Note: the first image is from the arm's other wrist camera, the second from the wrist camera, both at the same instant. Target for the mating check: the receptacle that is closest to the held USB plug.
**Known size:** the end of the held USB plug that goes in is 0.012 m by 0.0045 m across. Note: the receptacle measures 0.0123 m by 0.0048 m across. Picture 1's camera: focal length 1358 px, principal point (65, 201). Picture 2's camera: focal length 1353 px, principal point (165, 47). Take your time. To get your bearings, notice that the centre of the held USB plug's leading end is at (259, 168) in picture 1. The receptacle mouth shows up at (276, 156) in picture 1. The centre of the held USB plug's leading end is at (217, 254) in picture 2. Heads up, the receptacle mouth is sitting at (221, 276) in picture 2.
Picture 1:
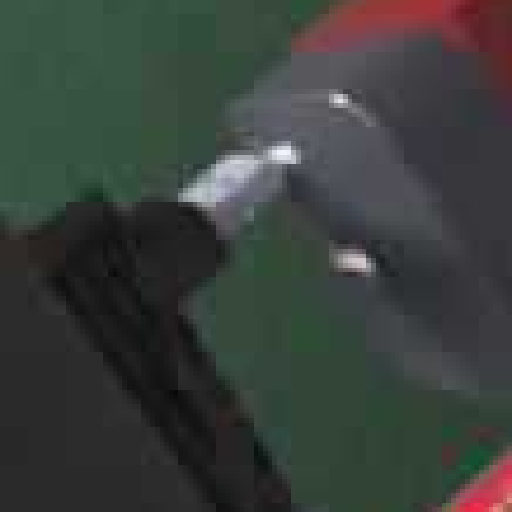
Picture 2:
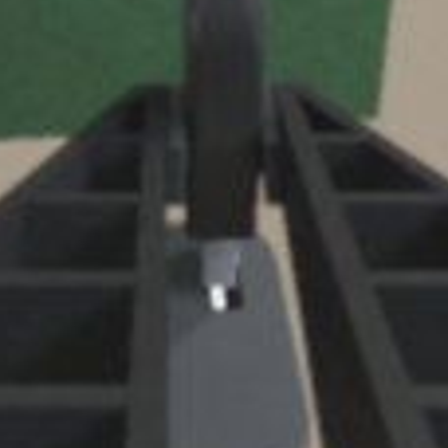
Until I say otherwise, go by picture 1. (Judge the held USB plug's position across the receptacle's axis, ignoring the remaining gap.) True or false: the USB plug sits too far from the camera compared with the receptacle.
True
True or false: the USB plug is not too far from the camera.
False
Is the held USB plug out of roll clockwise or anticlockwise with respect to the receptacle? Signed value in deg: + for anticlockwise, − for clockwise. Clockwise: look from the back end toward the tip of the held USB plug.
-4.7
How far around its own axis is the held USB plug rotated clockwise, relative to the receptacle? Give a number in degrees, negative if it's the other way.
+4.7
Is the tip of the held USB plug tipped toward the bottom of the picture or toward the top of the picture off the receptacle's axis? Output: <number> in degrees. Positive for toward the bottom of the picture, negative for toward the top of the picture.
-1.3
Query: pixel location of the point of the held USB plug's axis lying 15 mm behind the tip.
(173, 239)
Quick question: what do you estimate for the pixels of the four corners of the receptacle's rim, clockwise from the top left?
(248, 141), (284, 140), (306, 171), (268, 170)
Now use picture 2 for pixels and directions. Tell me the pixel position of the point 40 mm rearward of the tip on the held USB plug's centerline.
(222, 29)
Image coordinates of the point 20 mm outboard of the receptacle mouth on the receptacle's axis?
(225, 167)
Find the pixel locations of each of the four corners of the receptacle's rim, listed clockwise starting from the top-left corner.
(199, 245), (233, 243), (245, 309), (209, 311)
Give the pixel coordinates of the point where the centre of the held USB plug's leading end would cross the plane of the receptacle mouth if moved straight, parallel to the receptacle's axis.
(217, 266)
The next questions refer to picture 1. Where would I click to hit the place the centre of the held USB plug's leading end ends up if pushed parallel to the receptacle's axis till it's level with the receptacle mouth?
(272, 158)
